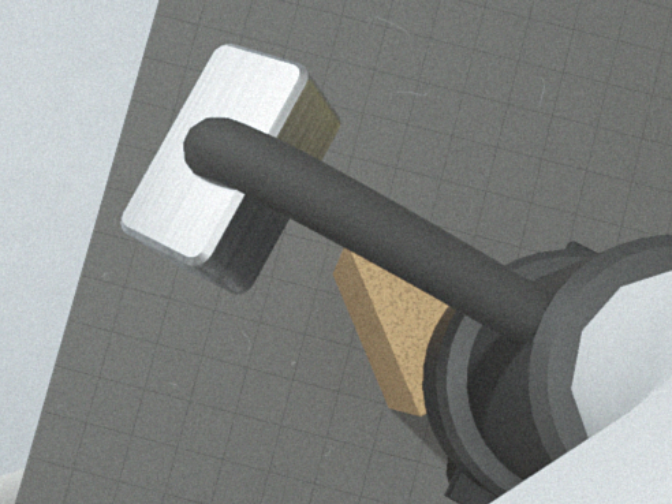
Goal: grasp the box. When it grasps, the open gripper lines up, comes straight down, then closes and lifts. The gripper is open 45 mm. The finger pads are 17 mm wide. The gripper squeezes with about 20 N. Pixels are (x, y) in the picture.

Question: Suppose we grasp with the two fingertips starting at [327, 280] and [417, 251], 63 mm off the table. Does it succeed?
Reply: Yes.
